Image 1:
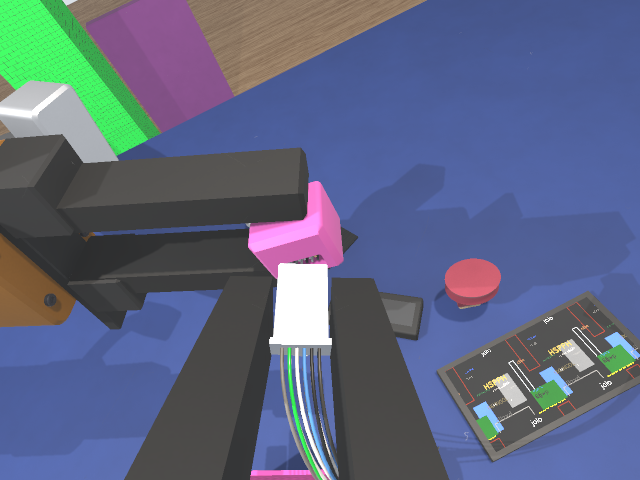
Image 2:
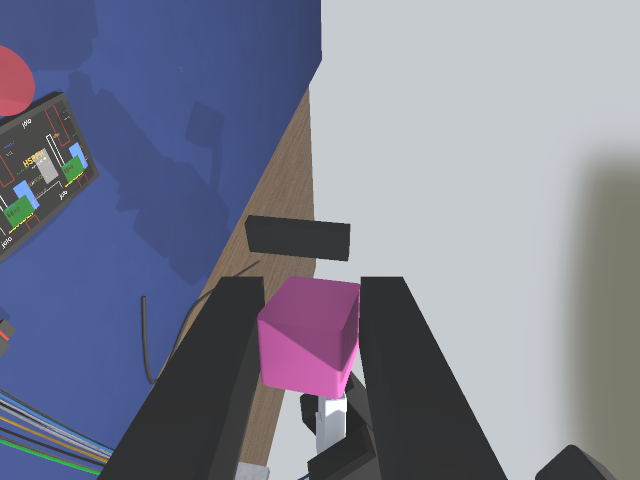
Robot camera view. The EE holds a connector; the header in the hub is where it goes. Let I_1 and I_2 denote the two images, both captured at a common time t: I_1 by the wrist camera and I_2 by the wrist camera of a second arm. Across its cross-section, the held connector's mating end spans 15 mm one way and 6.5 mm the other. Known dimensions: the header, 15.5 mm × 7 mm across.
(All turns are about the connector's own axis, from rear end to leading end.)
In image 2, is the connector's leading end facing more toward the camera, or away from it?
toward
